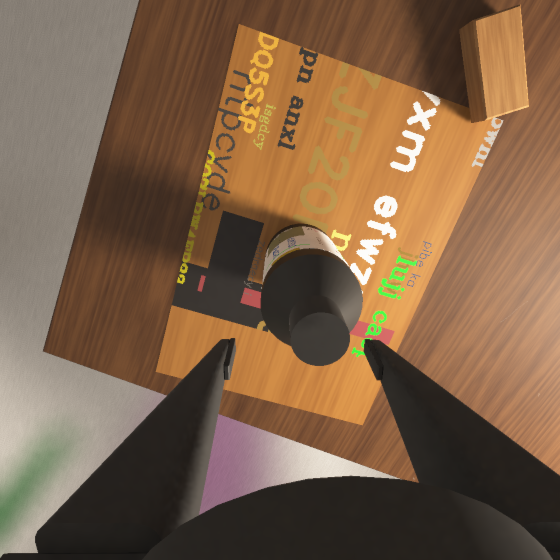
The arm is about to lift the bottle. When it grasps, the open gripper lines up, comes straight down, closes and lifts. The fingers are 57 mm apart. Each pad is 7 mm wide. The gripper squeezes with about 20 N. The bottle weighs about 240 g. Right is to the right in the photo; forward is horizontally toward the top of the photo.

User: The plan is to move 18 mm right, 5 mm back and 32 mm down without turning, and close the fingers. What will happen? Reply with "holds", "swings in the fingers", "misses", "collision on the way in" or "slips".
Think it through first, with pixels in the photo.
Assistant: Open fingertips: (277, 323) and (383, 324)
Their height above the table: 126 mm
Way in: clear.
The fingers overlap it by 23 mm from their tips.
Width at the pads: 29 mm
Once gripped, the pads press on it head-on.
Weight: about 240 g
Center of mass: (305, 281), 3 mm horizontally from the middle of where it's gripped
The pads can hold that.
Answer: holds

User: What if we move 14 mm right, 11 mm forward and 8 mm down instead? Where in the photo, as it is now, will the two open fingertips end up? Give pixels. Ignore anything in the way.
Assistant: (266, 313) and (391, 314)

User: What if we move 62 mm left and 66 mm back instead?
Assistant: (116, 463) and (230, 463)

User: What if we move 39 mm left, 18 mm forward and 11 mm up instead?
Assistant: (133, 317) and (276, 318)

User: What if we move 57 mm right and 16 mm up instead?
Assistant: (373, 362) and (513, 362)
